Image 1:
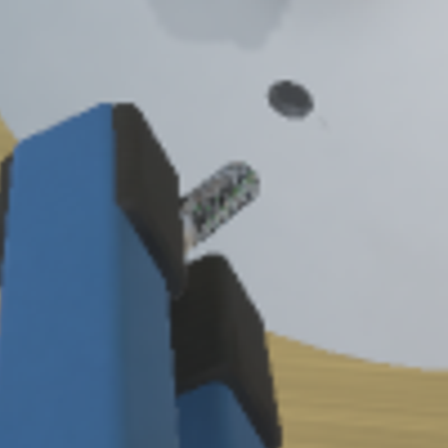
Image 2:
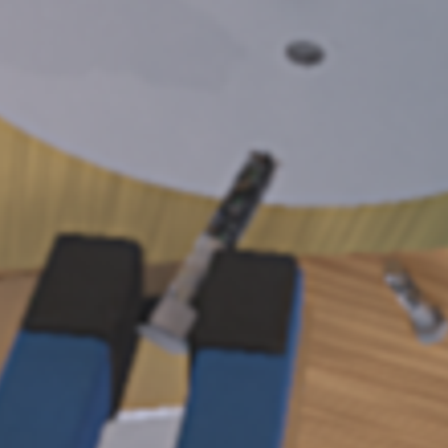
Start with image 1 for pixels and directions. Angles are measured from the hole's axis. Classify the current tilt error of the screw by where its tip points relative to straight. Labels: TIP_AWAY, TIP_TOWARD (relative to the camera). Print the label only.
TIP_AWAY
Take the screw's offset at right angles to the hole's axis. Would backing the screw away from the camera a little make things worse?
No
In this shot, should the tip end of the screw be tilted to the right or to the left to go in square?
It should be tilted to the left.
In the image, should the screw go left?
No
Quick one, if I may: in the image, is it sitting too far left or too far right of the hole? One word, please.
left
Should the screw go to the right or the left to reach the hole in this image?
The right
